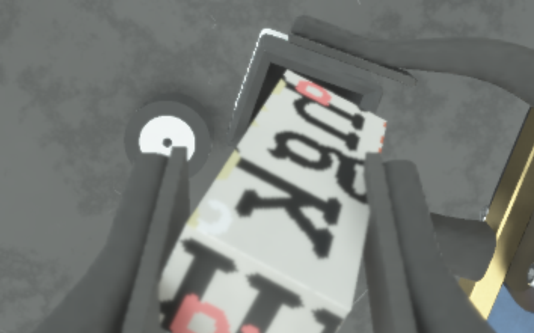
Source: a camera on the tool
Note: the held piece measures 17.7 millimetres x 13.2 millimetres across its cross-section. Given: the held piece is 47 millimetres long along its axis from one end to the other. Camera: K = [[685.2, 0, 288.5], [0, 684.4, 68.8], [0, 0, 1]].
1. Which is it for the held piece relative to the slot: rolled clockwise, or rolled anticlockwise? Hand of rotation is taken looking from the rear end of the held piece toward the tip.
clockwise
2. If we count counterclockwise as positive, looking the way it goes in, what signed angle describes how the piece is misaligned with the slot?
-6°
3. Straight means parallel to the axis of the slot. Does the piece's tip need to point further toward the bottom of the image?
Yes
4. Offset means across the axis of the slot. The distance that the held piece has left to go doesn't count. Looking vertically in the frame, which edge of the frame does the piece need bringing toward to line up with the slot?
The bottom edge
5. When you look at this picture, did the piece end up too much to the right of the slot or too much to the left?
right
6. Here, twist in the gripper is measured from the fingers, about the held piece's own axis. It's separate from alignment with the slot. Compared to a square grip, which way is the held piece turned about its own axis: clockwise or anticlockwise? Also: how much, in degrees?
clockwise, 23°
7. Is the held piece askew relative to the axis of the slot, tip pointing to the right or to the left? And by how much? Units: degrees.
right, 13°
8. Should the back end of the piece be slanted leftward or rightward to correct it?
It should be slanted rightward.
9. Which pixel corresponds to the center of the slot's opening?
[304, 116]
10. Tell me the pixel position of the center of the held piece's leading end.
[319, 128]
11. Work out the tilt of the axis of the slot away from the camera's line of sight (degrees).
13°
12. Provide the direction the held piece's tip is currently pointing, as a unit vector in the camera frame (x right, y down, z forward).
[0.21, -0.32, 0.93]
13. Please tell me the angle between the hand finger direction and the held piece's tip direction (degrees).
15°
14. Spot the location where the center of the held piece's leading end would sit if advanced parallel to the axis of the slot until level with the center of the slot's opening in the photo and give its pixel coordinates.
[311, 99]
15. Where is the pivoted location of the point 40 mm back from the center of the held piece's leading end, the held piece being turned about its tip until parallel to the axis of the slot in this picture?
[343, 217]
